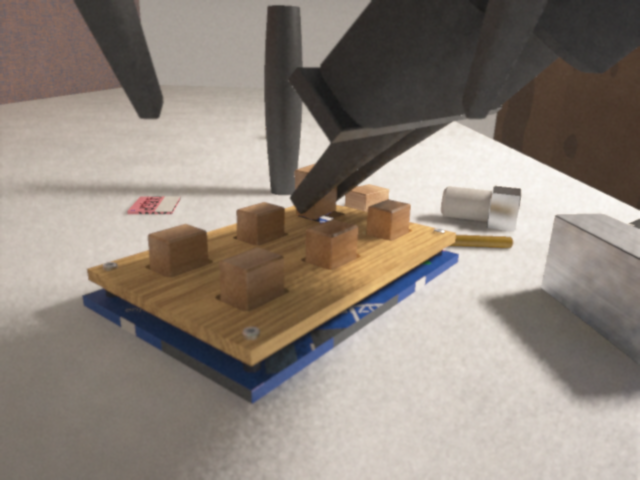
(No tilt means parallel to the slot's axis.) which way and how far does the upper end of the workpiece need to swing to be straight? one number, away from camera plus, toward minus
+4°
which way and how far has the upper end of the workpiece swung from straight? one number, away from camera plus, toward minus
-4°
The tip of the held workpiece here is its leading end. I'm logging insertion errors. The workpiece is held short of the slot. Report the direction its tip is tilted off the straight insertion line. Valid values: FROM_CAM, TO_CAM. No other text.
FROM_CAM
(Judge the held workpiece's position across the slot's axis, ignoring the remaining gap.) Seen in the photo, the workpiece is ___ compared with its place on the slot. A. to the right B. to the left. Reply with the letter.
B
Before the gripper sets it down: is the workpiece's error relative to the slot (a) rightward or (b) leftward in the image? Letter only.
b
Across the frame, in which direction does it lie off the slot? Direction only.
left
